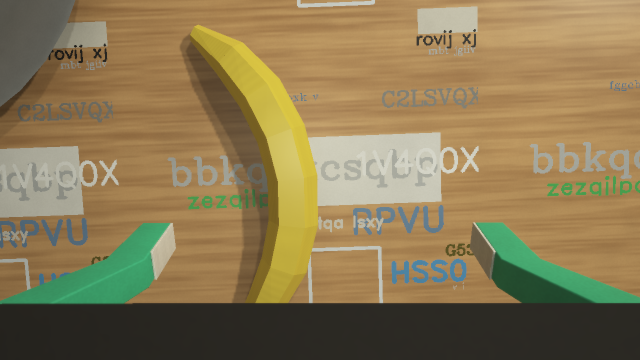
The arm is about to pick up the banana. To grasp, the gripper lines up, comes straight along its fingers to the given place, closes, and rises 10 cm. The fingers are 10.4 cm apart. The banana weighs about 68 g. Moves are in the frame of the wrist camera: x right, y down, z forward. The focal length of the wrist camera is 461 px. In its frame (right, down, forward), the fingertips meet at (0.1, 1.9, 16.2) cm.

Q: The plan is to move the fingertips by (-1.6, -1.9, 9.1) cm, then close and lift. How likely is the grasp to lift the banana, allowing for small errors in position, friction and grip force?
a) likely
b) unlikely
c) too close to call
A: c
